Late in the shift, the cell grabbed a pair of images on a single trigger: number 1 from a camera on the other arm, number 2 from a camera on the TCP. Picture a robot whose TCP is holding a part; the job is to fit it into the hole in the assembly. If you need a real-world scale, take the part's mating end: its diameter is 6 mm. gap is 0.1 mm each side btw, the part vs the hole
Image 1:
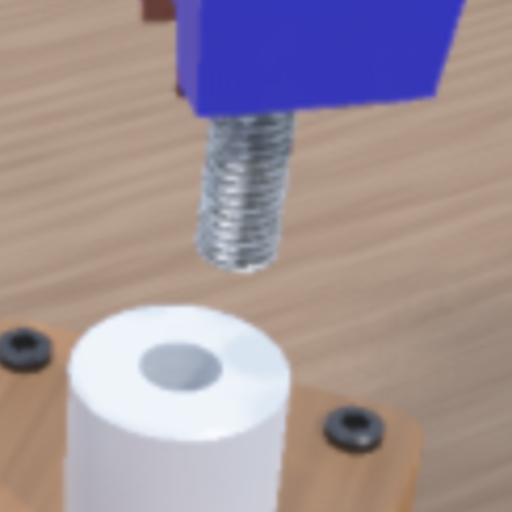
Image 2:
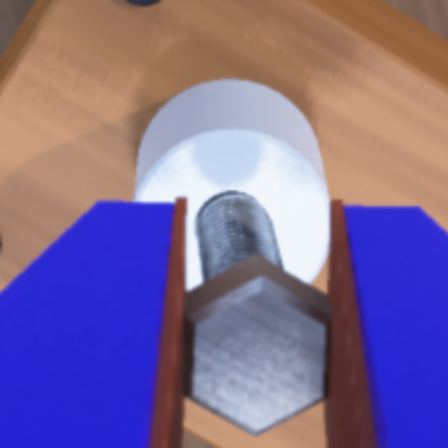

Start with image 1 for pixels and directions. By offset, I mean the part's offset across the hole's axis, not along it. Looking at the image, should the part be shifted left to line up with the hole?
Yes
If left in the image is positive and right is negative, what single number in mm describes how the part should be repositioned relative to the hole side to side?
+3.3 mm
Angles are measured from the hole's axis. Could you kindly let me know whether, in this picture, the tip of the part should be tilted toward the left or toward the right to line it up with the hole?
The tip should be tilted toward the right.
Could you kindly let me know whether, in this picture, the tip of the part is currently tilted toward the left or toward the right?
The tip is tilted toward the left.
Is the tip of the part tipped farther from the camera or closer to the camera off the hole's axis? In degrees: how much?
2° farther
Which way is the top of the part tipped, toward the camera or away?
toward
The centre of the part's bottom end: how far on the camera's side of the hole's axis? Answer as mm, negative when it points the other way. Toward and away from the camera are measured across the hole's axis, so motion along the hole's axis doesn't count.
-1.0
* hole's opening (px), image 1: (180, 366)
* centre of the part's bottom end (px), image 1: (235, 250)
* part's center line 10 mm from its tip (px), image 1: (250, 132)
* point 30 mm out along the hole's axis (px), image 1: (207, 1)
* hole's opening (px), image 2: (232, 227)
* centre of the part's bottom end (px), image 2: (234, 229)
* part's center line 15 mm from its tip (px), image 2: (248, 304)
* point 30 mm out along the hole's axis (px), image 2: (239, 388)
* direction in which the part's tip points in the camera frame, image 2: [-0.07, -0.16, 0.98]
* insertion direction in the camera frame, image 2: [-0.02, -0.18, 0.98]
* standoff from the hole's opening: 10.0 mm
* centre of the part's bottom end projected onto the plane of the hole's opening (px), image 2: (232, 186)
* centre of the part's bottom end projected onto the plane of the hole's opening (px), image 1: (225, 362)
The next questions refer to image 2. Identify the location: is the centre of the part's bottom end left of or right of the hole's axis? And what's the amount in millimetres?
0.2 mm right
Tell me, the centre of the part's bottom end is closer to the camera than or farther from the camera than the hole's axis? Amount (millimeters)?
3.5 mm closer
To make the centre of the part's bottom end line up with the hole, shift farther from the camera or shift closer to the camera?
farther
